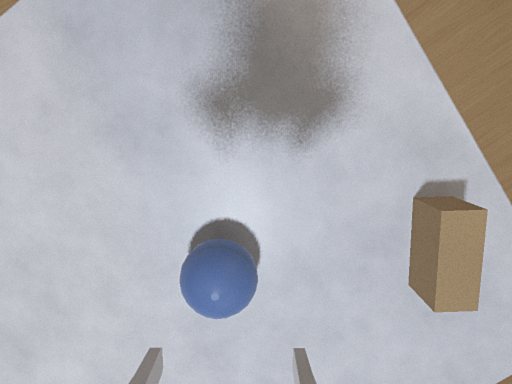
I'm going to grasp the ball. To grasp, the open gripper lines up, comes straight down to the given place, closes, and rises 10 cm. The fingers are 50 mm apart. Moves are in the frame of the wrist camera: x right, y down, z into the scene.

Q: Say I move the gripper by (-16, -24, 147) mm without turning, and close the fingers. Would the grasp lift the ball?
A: No

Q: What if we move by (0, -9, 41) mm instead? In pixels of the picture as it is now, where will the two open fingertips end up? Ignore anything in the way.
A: (184, 301) and (284, 301)

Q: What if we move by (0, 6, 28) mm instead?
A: (177, 341) and (285, 341)
